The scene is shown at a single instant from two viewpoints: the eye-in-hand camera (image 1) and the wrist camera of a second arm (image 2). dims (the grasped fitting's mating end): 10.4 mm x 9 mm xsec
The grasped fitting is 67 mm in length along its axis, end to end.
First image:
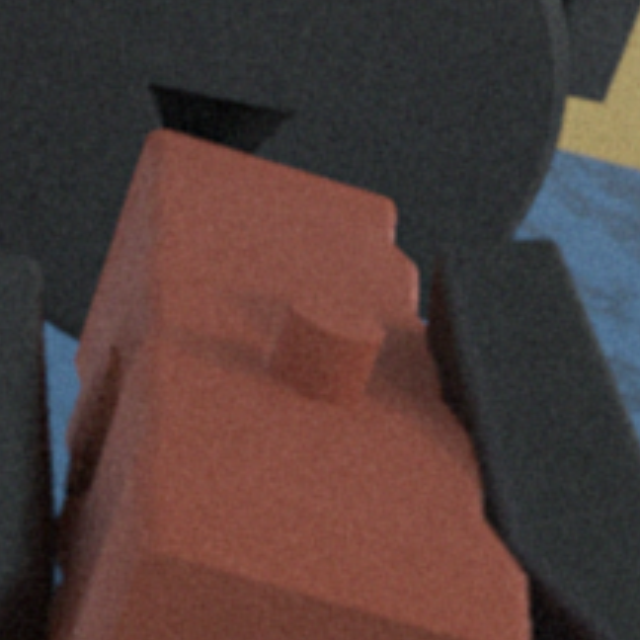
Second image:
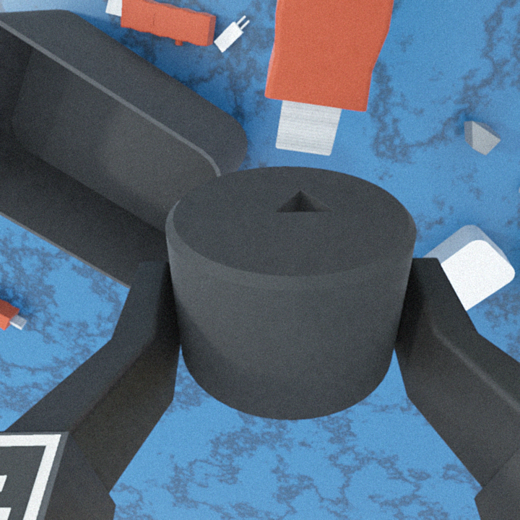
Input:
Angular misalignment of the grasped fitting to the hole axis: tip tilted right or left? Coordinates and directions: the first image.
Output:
right
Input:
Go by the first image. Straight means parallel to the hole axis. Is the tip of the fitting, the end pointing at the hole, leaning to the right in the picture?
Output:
Yes
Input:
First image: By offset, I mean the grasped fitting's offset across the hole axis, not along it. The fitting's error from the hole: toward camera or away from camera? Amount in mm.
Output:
Away from camera, 1.7 mm.
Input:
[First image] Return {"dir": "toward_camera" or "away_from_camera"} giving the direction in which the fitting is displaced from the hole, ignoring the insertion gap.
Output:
{"dir": "away_from_camera"}
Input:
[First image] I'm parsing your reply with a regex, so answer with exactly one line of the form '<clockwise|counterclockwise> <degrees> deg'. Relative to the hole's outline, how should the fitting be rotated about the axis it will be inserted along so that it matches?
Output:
counterclockwise 4 deg
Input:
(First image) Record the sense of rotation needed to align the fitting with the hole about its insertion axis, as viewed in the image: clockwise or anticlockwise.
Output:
anticlockwise
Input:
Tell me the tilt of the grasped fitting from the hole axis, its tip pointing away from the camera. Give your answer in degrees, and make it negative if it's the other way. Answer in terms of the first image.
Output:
10
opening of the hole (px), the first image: (209, 139)
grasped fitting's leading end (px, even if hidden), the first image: (228, 231)
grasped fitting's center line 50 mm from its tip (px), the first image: (255, 571)
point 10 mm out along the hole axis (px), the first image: (224, 198)
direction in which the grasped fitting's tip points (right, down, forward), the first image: [0.01, -0.33, 0.94]
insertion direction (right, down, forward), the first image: [-0.08, -0.48, 0.88]
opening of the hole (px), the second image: (303, 203)
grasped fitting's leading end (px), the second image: (302, 144)
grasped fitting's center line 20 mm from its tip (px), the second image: (324, 34)
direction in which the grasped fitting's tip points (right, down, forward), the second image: [-0.12, 0.75, 0.65]
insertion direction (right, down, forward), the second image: [0.01, 0.84, 0.55]
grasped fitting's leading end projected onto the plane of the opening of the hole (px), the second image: (300, 200)
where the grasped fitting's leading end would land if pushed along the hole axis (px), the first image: (210, 160)
